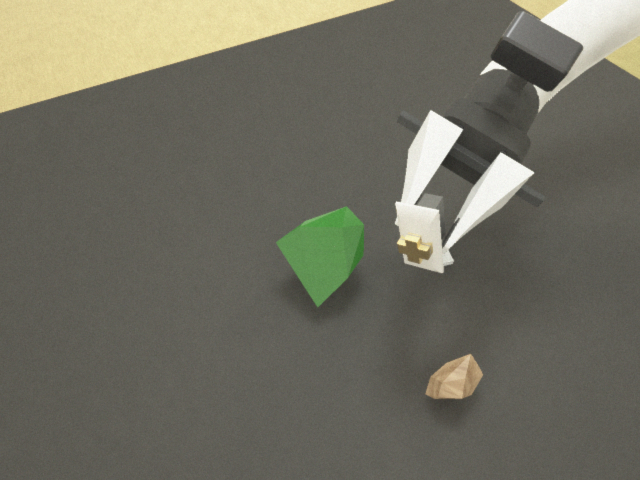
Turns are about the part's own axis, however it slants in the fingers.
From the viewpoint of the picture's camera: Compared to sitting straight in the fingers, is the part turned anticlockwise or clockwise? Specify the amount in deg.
anticlockwise, 29 degrees
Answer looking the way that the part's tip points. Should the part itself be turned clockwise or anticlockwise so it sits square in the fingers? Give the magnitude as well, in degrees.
anticlockwise, 29 degrees
